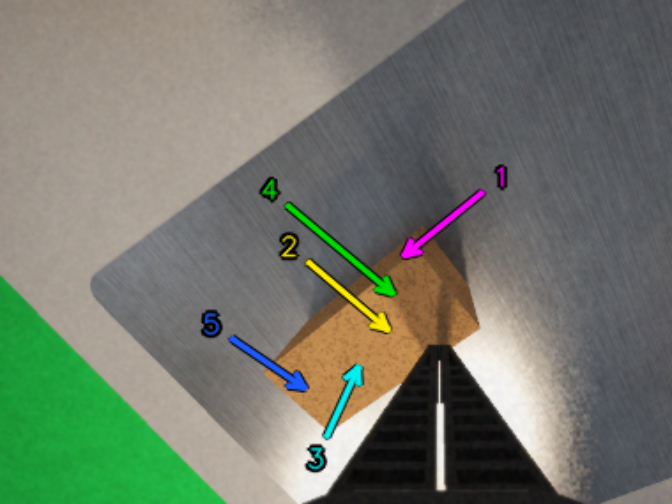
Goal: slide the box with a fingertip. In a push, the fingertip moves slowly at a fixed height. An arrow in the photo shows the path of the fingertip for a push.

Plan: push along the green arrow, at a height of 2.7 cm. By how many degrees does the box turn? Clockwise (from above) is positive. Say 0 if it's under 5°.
30
